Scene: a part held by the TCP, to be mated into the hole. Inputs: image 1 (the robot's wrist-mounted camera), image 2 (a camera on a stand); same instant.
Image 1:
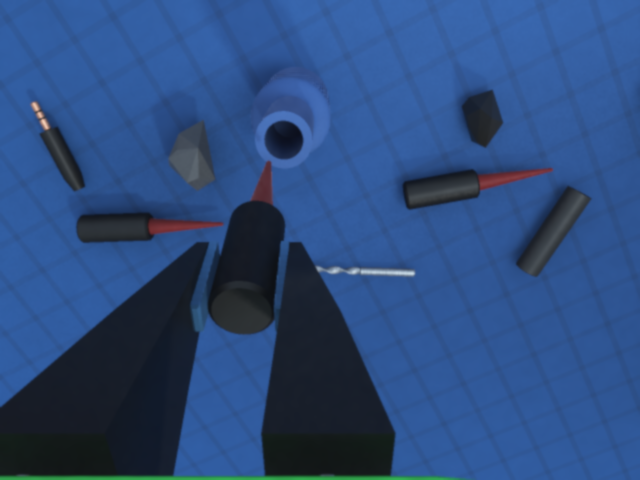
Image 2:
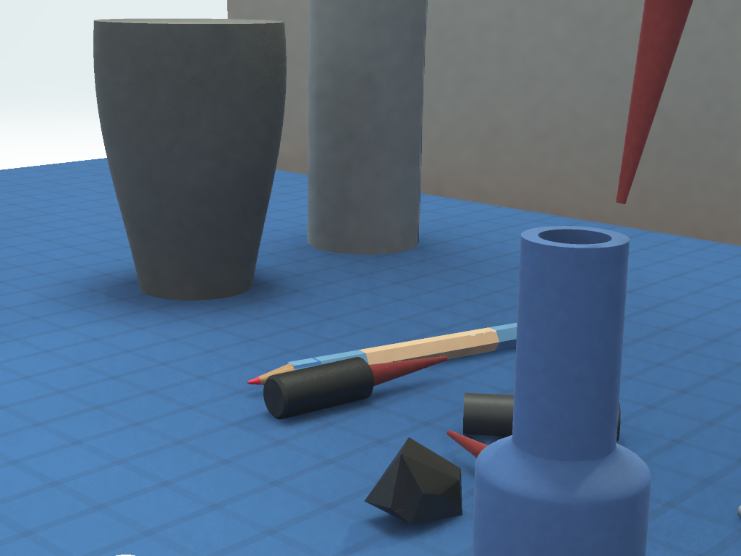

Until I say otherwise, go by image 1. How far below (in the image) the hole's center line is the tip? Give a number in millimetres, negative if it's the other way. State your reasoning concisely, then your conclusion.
Tip at [268, 162], hole at [283, 140]
Gap along the axis ≈ 6.3 mm
Pushed straight in, it lands at [270, 158]
Its miss has a component of 18.1 px toward the bottom of the picture
Scale that way ≈ 3.05 px/mm
Offset = 18.1 / 3.05 = 5.9 mm
Answer: +5.9
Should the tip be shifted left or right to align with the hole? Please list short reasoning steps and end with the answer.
Tip at [268, 162], hole at [283, 140]
Gap along the axis ≈ 6.3 mm
Pushed straight in, it lands at [270, 158]
Its miss has a component of 13.8 px left
Scale that way ≈ 3.08 px/mm
Offset = 13.8 / 3.08 = 4.5 mm
Answer: Right
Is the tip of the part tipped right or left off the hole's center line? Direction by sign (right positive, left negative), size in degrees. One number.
0
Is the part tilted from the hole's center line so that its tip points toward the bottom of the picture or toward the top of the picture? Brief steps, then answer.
Tip at [268, 162]
50 mm back along its center line: [252, 251]
If it were straight, that would be at [249, 214]
The difference has a component of 38.6 px toward the bottom of the picture
At about 3.97 px/mm, that's 38.6 / 3.97 = 9.7 mm
Its tail end leans asin(9.7 / 50) = 11° that way, so its tip points toward the top of the picture
Answer: Up
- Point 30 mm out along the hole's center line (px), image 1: [276, 162]
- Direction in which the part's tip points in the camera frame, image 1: [0.00, -0.54, 0.84]
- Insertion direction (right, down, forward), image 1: [0.00, -0.37, 0.93]
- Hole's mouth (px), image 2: [574, 236]
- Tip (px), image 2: [620, 203]
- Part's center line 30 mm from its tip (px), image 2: [662, 25]
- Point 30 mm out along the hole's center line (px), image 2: [584, 60]
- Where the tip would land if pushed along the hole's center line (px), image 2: [618, 239]
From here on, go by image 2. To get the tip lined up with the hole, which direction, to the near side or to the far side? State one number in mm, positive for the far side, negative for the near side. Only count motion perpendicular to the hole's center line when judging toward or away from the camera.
+0.9
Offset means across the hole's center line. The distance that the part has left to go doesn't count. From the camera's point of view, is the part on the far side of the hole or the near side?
The near side
